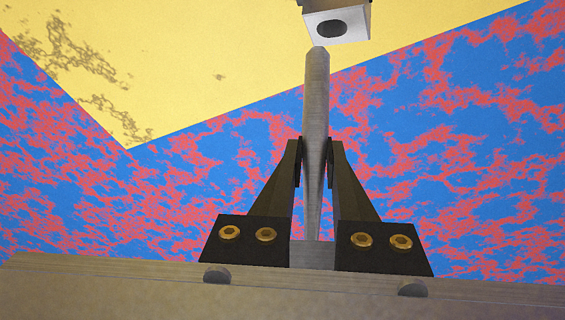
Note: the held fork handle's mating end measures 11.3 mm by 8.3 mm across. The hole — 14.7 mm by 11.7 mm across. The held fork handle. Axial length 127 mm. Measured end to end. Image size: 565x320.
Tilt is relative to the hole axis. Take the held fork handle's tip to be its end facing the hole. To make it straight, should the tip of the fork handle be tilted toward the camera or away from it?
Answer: The tip should be tilted 4° toward the camera.
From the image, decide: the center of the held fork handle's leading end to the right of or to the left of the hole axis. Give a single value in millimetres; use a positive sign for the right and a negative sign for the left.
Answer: -6
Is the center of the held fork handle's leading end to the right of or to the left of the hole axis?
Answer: Left
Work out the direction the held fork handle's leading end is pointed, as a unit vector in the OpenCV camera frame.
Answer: [0.07, -0.91, 0.42]
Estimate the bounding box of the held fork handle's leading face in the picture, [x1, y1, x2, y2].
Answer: [310, 45, 325, 53]
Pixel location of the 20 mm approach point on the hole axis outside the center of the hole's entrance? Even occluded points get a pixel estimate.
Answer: [329, 63]
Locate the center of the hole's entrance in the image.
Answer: [331, 28]
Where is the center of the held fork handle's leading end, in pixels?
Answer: [317, 49]
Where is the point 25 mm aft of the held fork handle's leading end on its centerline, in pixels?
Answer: [316, 94]
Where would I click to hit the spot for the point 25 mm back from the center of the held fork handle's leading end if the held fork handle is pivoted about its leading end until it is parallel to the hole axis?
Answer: [313, 95]
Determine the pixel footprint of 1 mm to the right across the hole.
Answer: 2.1
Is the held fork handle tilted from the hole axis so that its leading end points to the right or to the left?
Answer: Left
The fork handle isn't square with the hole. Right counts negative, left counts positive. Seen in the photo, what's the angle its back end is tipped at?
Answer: -3°
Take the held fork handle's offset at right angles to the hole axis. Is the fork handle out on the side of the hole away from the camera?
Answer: Yes
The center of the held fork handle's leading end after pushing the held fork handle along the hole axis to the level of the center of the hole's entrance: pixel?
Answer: [319, 30]
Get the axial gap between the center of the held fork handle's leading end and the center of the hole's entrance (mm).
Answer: 11
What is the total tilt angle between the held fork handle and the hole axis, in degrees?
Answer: 5
